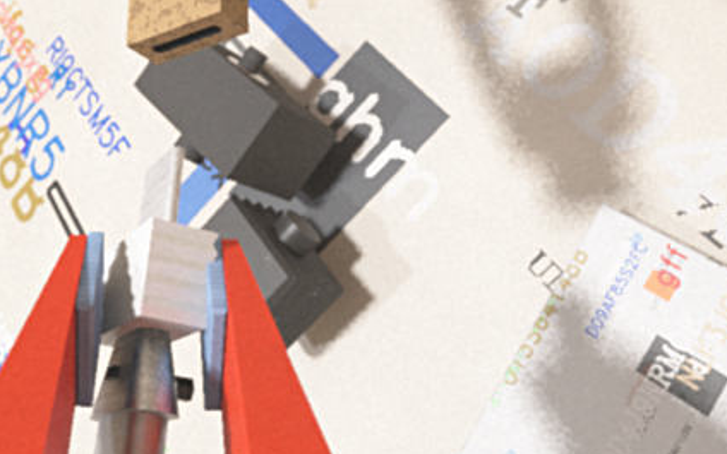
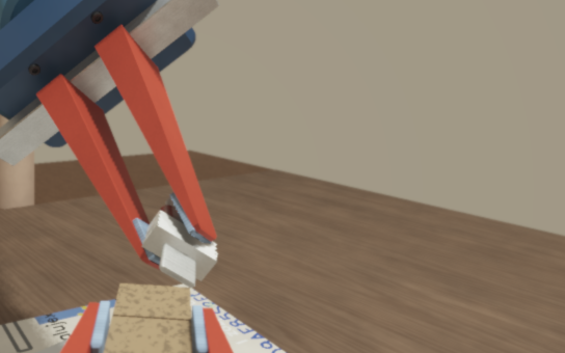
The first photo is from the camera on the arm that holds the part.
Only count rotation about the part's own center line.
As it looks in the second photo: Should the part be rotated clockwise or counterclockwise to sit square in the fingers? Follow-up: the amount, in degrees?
21 degrees clockwise
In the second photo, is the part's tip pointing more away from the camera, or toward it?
toward
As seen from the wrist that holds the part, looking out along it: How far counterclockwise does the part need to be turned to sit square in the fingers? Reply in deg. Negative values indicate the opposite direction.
21
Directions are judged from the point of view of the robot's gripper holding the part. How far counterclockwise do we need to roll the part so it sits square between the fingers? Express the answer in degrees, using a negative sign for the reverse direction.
21
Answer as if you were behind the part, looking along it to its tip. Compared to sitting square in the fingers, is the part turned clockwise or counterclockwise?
clockwise
